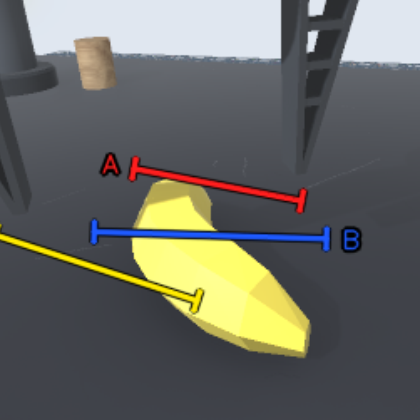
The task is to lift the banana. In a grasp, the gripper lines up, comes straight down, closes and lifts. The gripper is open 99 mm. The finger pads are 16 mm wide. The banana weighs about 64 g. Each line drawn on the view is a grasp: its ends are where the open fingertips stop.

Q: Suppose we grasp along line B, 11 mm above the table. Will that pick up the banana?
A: Yes
